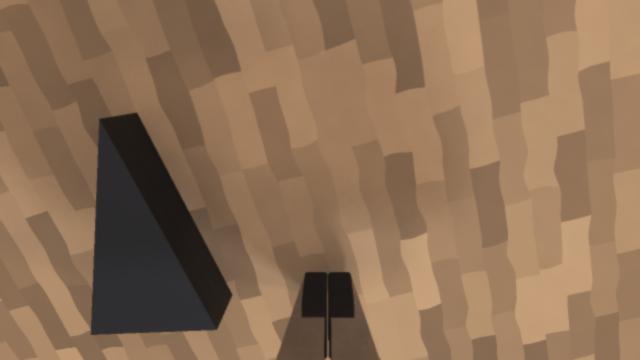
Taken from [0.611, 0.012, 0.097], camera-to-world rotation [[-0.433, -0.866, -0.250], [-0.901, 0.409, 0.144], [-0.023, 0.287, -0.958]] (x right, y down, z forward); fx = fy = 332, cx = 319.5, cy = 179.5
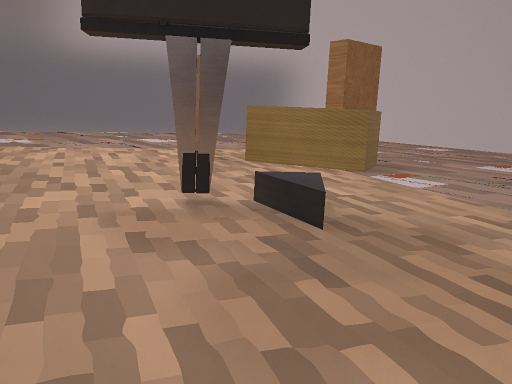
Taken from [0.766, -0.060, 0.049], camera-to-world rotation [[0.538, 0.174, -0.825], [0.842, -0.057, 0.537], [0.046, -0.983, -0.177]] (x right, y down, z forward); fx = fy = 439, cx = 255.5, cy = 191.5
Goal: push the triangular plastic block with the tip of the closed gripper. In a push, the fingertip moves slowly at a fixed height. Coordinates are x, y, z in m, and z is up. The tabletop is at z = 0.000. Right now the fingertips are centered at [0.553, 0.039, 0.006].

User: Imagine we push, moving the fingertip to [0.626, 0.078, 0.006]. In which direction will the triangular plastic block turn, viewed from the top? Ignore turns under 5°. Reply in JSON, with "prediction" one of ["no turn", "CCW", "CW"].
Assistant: {"prediction": "CCW"}
